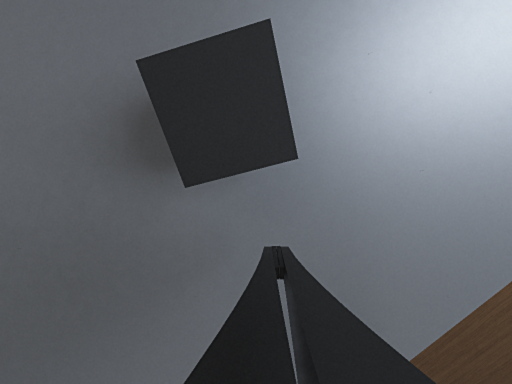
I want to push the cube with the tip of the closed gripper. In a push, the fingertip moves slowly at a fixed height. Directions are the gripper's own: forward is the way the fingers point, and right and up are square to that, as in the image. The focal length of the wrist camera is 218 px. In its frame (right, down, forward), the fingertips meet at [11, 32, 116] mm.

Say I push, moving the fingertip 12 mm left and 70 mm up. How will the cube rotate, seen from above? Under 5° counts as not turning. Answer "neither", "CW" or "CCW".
CCW

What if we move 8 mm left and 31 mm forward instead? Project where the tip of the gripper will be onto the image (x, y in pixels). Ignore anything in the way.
[260, 224]

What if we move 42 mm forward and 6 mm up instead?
[270, 209]

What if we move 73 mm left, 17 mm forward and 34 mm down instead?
[161, 282]

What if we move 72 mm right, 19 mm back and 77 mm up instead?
[502, 84]
